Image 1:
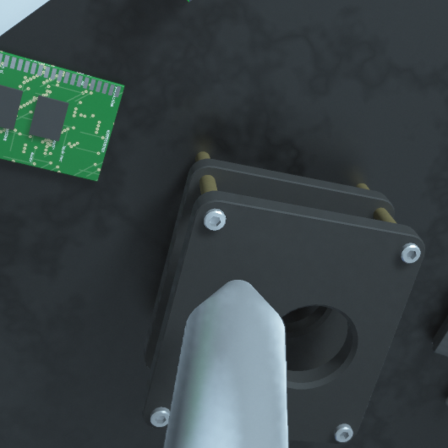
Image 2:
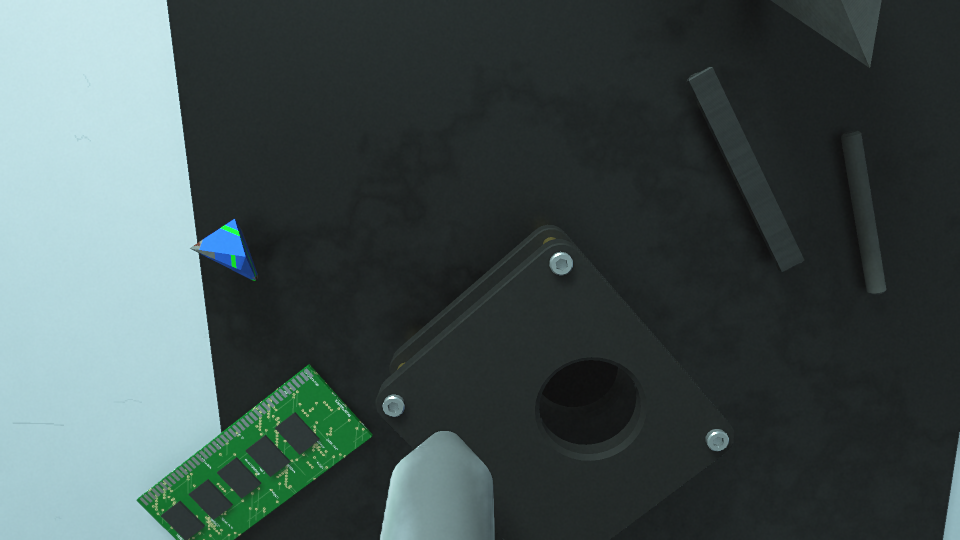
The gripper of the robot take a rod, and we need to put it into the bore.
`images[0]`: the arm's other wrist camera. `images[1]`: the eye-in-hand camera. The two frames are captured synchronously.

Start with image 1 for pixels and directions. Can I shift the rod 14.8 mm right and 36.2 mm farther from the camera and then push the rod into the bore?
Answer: Not yet. Swing the rod's tail end 12° right and 4° closer to the camera, pivoting on its tip. Then make that move, and slide it straight in.
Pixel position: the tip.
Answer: [238, 293]
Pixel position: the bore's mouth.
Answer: [309, 347]
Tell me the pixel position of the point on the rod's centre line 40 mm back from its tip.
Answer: [227, 427]
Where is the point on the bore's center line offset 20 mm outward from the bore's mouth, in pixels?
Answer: [327, 395]
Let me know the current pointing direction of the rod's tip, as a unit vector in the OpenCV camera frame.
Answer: [0.00, -0.42, 0.91]
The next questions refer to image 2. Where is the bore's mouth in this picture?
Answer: [590, 410]
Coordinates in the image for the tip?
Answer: [444, 444]
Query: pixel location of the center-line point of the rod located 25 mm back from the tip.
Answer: [439, 522]
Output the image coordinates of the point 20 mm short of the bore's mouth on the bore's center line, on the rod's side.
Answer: [604, 446]
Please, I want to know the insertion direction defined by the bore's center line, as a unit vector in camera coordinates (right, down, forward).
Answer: [0.01, -0.22, 0.98]
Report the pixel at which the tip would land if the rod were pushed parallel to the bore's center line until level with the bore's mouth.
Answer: [448, 418]
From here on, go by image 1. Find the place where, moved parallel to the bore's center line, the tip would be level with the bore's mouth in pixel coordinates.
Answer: [231, 264]
